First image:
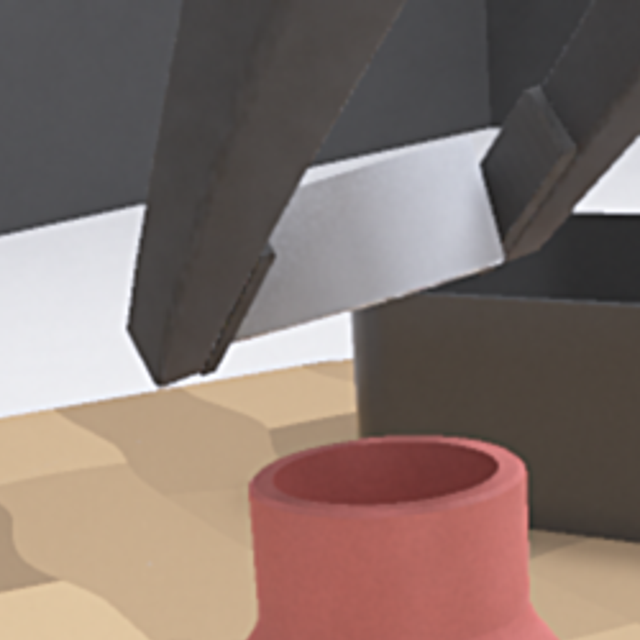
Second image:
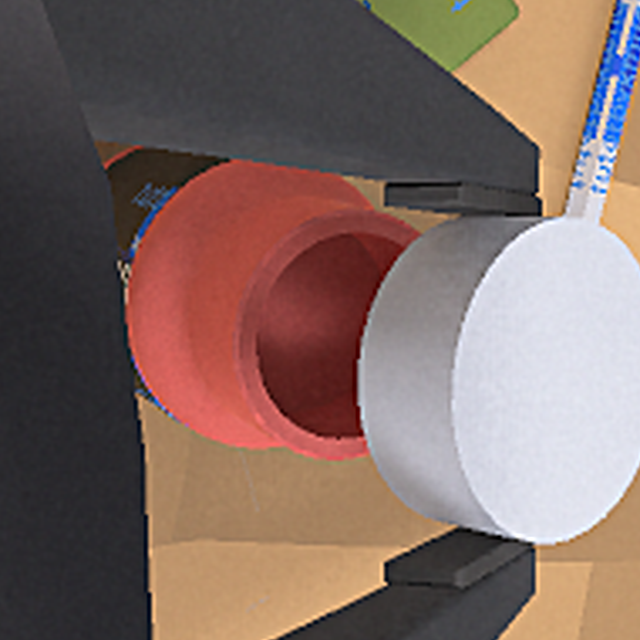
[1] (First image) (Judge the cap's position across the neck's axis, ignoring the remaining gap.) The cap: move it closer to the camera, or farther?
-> Closer
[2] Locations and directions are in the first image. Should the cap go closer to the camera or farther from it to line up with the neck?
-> Closer
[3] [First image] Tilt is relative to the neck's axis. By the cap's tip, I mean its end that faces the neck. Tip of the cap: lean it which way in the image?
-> Left
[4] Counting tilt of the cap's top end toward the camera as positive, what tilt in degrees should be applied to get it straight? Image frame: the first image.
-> 10°
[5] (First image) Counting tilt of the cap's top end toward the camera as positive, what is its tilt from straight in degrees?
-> -10°
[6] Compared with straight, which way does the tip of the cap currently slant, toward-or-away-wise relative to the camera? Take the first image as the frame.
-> Toward the camera
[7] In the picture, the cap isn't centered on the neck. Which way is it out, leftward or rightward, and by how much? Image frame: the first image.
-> Leftward, 2.7 mm
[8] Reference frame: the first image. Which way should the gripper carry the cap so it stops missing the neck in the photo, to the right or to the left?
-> It should carry it to the right.
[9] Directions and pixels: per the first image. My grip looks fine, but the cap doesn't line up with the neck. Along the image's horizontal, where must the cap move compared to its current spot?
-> To the right of it.
